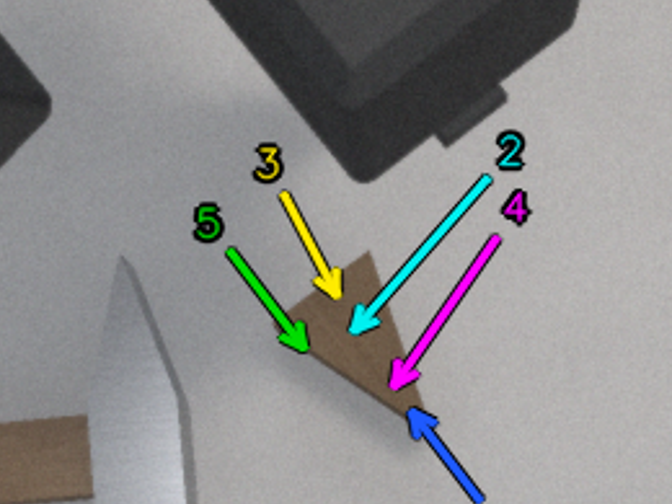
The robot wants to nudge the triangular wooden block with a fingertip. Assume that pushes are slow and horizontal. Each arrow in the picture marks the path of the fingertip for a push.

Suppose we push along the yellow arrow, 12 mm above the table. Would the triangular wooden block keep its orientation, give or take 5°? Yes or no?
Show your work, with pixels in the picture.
The push goes from (284, 195) to (336, 294).
In the picture, it goes mostly down.
The center of mass is at (359, 339).
The push's line passes through the center of mass.
Pushing down, through the center of mass, slides it with almost no turn.
Answer: Yes
